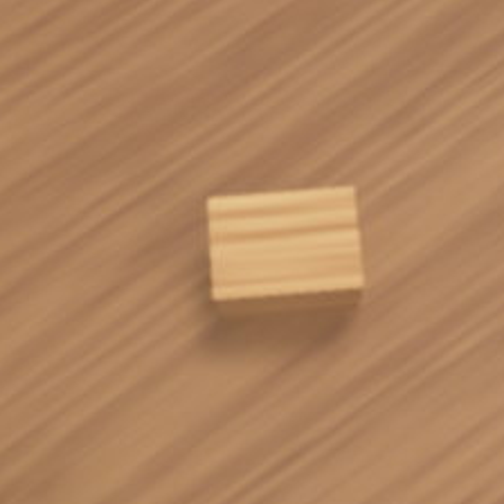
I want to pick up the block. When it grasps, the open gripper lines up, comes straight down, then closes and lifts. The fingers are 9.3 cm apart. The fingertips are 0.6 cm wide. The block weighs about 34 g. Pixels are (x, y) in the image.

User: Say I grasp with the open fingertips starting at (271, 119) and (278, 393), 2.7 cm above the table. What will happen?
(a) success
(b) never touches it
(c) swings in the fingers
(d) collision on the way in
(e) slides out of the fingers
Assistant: a
